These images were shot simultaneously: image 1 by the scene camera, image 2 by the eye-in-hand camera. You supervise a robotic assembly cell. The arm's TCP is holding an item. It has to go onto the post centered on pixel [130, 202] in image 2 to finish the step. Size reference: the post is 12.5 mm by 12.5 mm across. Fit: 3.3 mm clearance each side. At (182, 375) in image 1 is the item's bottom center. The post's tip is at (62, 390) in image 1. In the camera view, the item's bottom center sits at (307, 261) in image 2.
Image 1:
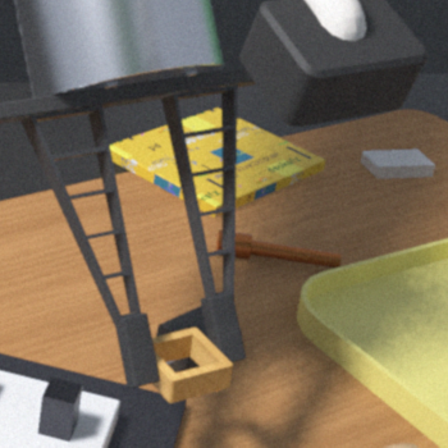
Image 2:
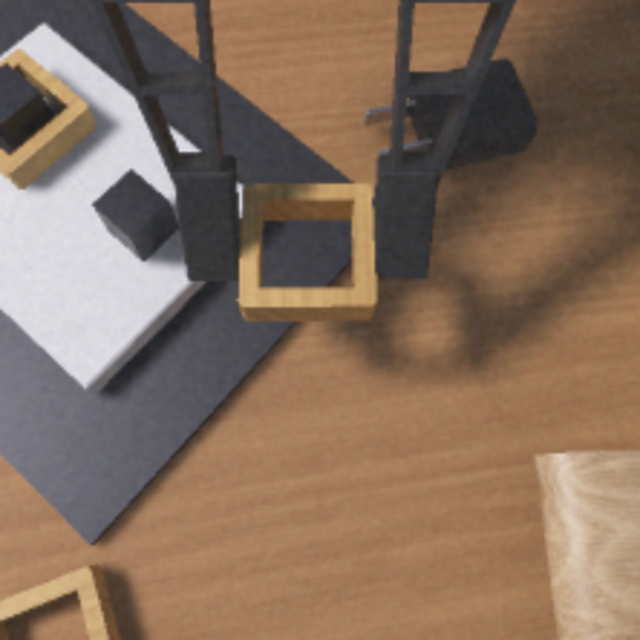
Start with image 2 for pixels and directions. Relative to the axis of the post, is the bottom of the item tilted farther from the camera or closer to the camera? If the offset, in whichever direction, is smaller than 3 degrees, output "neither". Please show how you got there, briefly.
If it were straight, the item would be seen about 20° from end-on
It's seen about 22° from end-on
Its top leans 22 - 20 = 2° farther from the camera, so its bottom points closer to the camera
So: neither
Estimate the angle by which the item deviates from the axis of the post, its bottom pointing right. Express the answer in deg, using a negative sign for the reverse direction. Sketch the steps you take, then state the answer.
Bottom at (307, 261)
10 mm back along its center line: (307, 242)
If it were straight, that would be at (309, 244)
The difference has a component of 1.5 px left
At about 5.05 px/mm, that's 1.5 / 5.05 = 0.3 mm
Its top leans asin(0.3 / 10) = 2° that way, so its bottom points right
So: 2
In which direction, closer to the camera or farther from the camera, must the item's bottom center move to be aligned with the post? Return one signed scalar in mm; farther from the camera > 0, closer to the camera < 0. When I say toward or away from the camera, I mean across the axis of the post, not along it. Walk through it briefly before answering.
Image 2: bottom at (307, 261), post at (130, 202)
Image 1: bottom at (182, 375), post at (62, 390)
Let g be the gap along the axis, d the offset away from image 2's camera, and s the offset to the right in image 2
s ≈ 34.3 mm
In image 2 it looks -26.0 mm out along the axis: 0.46 g + 0.87 d - 0.2 s = -26.0
In image 1 it looks 10.9 mm out along the axis: 0.81 g + 0.41 d + 0.42 s = 10.9
Solving: g = 9.3 mm, d = -26.9 mm
So: 26.9
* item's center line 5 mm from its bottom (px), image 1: (183, 364)
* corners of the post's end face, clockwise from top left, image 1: (50, 376), (82, 384), (74, 404), (42, 395)
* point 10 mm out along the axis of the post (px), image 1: (65, 367)
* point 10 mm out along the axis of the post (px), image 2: (121, 183)
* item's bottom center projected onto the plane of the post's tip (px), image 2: (306, 275)
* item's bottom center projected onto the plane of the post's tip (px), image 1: (178, 396)
